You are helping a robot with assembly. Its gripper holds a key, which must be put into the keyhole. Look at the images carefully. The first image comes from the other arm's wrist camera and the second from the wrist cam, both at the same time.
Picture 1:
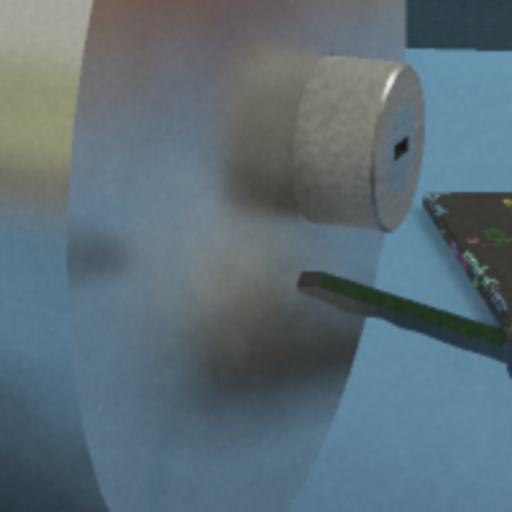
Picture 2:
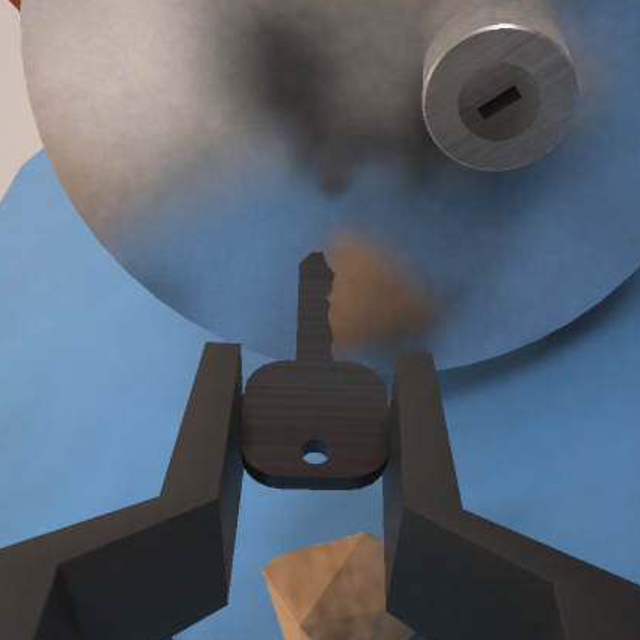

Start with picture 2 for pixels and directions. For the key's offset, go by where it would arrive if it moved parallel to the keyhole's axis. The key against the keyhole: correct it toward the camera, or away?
toward the camera
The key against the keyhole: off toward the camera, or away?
away
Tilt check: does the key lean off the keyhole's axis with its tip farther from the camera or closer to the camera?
closer
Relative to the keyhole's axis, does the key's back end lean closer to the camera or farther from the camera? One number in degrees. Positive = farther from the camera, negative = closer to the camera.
8
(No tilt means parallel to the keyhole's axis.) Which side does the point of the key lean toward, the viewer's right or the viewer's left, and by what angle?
The viewer's left, 6°
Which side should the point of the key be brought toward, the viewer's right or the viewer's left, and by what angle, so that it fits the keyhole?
The viewer's right, 6°
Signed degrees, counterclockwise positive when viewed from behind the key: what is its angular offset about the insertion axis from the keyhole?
-40
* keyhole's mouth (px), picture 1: (400, 148)
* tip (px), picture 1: (300, 281)
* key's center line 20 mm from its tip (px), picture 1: (467, 335)
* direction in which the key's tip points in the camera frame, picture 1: [-0.86, -0.25, 0.44]
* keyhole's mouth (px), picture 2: (499, 102)
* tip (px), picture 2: (317, 256)
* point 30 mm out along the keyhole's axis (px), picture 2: (513, 206)
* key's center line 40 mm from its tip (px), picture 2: (315, 451)
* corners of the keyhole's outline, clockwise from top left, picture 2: (476, 108), (514, 85), (522, 97), (484, 120)
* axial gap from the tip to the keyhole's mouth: 0.4 mm
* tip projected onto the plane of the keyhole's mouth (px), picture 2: (317, 255)
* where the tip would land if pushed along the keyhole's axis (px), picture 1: (297, 280)
